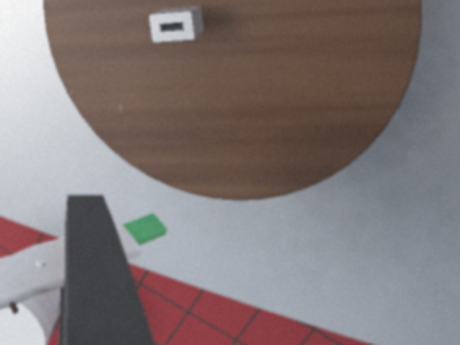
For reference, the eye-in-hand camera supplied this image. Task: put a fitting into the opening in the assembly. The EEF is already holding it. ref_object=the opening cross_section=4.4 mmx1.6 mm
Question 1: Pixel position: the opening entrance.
(171, 26)

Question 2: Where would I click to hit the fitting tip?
(159, 223)

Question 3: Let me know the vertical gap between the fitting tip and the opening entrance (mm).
16.7

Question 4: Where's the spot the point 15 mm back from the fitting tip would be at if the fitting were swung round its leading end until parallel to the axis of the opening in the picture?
(129, 267)

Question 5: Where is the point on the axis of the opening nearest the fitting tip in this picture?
(142, 44)

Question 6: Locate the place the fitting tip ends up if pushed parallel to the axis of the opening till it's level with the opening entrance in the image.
(185, 185)

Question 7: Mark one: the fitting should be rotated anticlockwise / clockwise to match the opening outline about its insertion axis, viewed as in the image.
anticlockwise

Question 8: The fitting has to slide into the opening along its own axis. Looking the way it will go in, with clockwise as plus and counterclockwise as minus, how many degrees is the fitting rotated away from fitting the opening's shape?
+27°

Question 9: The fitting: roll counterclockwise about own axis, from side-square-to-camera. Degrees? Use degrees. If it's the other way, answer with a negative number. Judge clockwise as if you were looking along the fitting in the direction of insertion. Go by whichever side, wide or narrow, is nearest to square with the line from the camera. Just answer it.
34

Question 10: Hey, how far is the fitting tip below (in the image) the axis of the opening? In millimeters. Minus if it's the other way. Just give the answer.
29.5

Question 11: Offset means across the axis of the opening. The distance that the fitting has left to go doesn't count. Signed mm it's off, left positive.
-5.4 mm

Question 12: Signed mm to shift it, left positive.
5.4 mm

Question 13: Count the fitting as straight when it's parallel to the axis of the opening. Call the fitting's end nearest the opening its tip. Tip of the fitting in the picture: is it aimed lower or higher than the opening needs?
higher

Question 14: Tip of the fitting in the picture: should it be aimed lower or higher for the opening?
lower

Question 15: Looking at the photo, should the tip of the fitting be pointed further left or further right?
It should be pointed further left.

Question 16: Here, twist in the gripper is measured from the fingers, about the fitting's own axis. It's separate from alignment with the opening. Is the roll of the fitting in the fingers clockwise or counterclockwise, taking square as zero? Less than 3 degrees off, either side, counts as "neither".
clockwise
